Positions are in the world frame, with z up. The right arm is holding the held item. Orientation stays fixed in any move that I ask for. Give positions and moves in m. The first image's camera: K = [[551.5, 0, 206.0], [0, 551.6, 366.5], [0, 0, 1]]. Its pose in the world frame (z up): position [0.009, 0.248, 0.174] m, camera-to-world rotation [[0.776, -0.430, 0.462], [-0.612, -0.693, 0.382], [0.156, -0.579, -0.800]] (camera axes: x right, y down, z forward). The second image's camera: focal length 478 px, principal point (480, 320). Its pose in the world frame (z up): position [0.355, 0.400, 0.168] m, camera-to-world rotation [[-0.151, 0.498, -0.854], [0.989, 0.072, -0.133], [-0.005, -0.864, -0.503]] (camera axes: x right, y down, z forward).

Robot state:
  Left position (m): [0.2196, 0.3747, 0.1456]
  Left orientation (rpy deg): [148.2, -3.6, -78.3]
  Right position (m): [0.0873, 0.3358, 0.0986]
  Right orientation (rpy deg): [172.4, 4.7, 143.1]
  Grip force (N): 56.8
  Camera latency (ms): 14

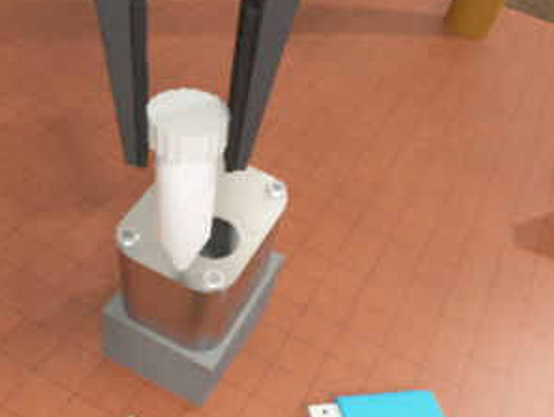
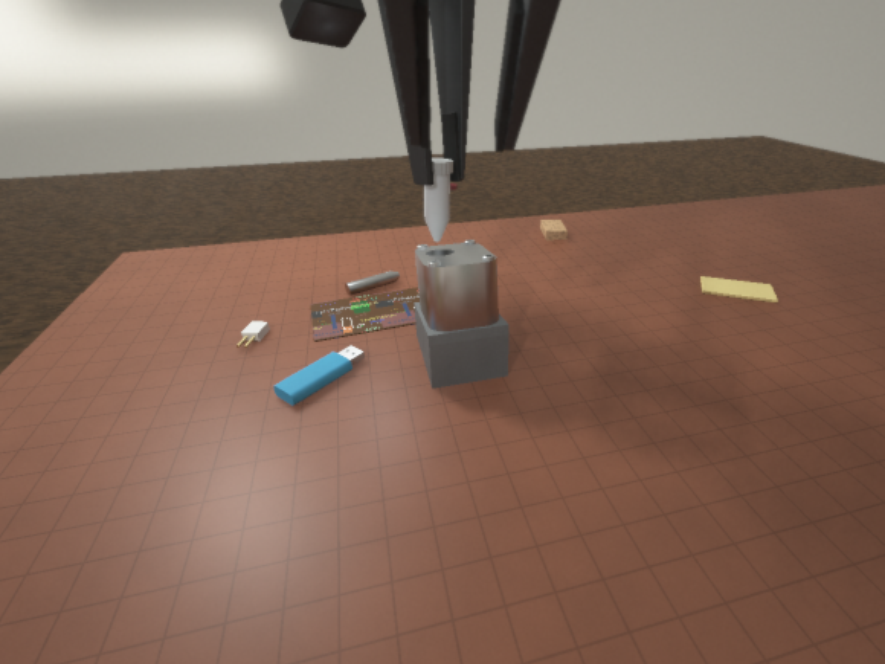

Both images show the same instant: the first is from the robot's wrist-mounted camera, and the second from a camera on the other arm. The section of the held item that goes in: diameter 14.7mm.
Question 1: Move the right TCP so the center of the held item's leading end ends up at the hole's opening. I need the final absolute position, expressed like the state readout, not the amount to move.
[0.1037, 0.3414, 0.0979]
